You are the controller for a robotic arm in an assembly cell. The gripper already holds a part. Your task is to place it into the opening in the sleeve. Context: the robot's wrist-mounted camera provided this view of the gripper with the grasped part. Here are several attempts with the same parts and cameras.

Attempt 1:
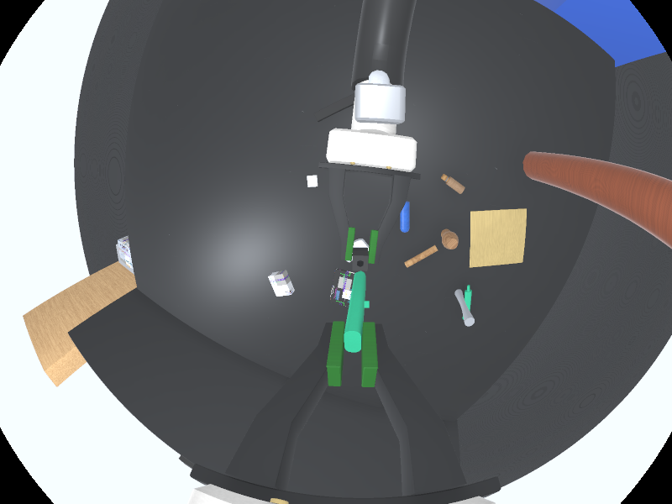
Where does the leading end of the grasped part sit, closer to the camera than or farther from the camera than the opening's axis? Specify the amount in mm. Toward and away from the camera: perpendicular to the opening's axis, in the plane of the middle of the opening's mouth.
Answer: closer, 2.3 mm

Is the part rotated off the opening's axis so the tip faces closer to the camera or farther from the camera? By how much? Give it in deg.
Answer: 0.0 deg

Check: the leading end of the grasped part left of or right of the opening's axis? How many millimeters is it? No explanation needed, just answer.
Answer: right, 0.2 mm
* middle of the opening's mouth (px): (360, 263)
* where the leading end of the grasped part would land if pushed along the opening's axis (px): (360, 261)

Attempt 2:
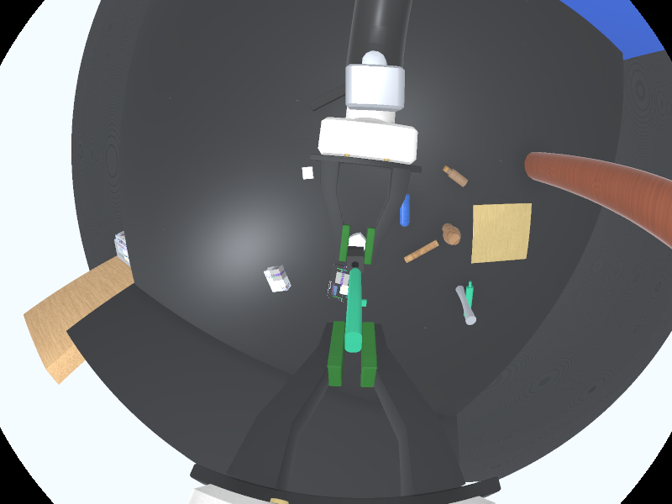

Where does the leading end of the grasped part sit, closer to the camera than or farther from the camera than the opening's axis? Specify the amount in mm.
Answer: 0.0 mm

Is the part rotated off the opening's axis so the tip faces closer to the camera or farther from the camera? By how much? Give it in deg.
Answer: 0.0 deg

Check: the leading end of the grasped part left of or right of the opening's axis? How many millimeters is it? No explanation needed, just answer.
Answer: 0.0 mm
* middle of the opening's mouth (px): (355, 264)
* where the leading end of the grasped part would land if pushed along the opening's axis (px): (355, 264)

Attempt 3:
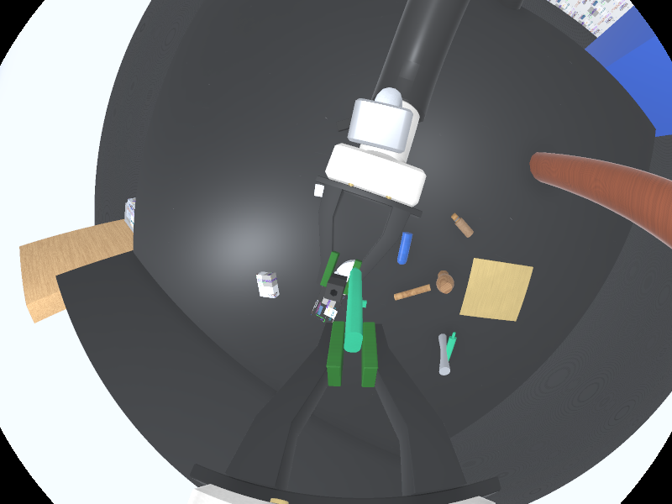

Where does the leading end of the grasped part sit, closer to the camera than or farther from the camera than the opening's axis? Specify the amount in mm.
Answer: closer, 26.4 mm

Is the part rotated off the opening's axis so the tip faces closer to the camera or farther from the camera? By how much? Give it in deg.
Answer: closer, 4.3 deg

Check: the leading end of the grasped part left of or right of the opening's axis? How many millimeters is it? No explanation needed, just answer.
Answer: right, 10.2 mm
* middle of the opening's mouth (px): (333, 292)
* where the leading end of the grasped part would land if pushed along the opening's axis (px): (355, 270)

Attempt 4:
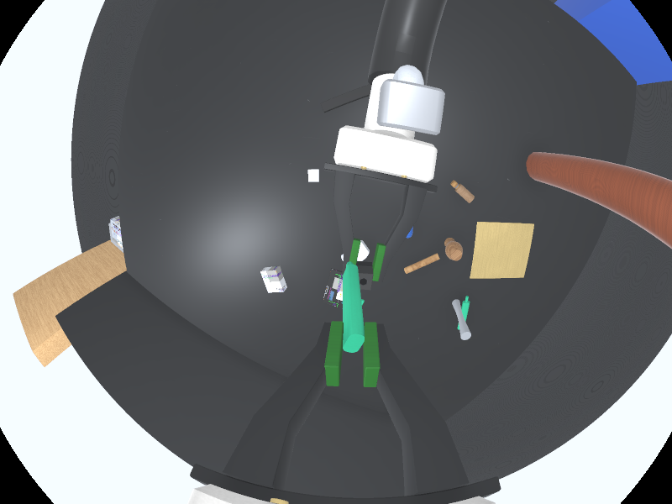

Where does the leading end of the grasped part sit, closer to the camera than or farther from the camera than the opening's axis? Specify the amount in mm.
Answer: closer, 16.6 mm

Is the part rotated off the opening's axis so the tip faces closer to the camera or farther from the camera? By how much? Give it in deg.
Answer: closer, 4.4 deg

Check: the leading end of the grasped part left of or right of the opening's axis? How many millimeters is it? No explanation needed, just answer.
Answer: left, 11.2 mm
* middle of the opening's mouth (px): (363, 281)
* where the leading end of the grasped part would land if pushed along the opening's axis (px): (349, 263)

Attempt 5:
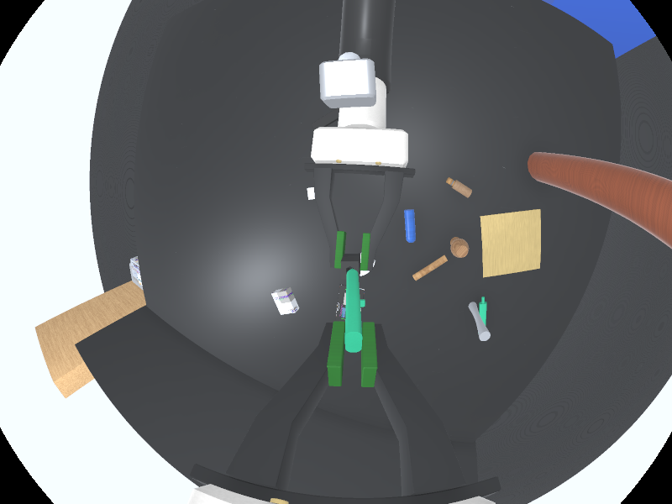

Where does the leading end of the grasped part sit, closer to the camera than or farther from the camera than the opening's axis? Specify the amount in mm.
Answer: farther, 0.1 mm

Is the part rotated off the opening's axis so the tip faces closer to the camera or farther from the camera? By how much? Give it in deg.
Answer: closer, 5.3 deg

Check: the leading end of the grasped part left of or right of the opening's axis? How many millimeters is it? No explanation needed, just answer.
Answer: right, 1.9 mm
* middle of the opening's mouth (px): (350, 270)
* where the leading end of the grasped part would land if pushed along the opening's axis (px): (352, 271)

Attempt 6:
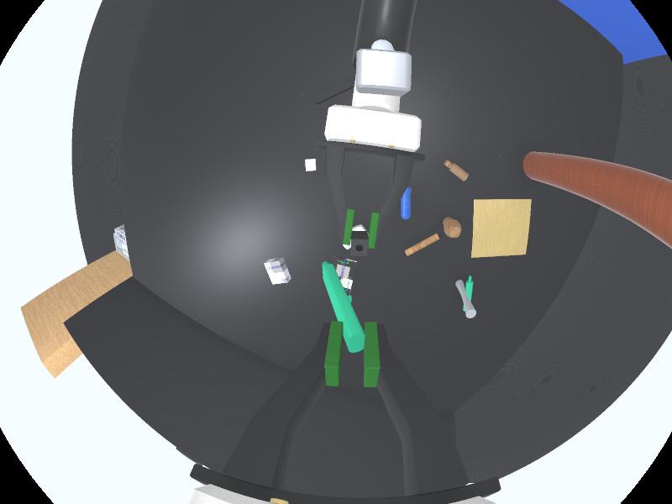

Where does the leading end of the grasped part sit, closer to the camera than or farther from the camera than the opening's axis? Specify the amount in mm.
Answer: farther, 9.2 mm

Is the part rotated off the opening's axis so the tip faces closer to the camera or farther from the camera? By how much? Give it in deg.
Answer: closer, 3.3 deg

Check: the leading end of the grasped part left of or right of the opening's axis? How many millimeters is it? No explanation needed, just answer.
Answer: left, 25.8 mm
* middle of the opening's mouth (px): (359, 248)
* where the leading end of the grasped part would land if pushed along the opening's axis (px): (328, 253)
